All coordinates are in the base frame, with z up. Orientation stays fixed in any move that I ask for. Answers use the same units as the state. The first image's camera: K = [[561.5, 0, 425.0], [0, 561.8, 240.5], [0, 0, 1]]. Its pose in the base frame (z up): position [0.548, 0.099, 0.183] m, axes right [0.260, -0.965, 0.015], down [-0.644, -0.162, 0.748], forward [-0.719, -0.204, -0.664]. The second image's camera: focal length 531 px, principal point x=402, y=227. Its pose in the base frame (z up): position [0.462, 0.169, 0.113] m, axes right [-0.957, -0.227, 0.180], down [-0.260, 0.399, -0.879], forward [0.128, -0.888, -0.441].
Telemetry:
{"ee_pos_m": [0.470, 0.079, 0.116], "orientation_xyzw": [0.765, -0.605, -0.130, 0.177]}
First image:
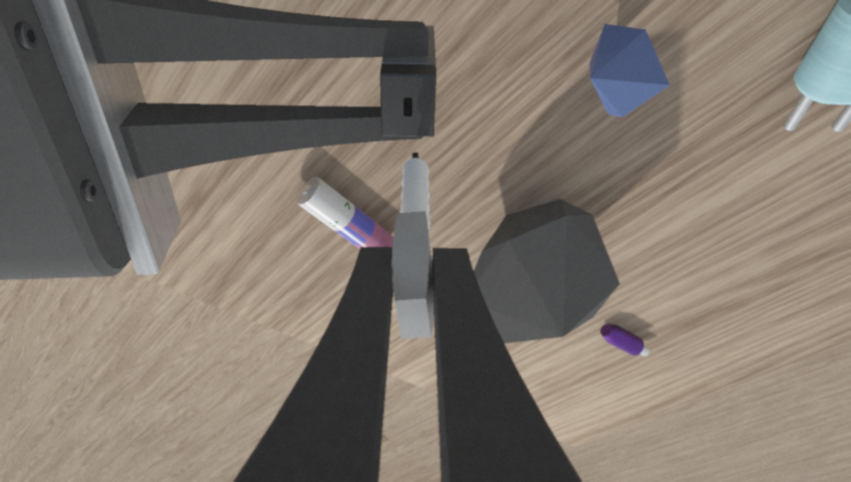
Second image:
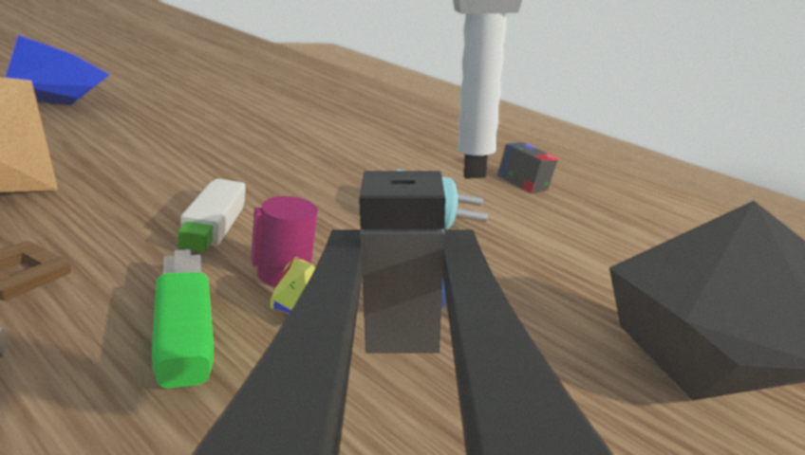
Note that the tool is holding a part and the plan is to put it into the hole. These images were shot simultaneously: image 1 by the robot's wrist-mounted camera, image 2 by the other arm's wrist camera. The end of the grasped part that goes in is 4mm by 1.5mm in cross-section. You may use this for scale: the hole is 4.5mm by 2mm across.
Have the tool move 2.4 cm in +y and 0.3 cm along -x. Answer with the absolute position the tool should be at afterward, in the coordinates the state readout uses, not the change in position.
[0.467, 0.103, 0.116]
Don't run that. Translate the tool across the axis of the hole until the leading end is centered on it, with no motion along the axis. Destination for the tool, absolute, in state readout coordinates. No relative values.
[0.482, 0.084, 0.114]
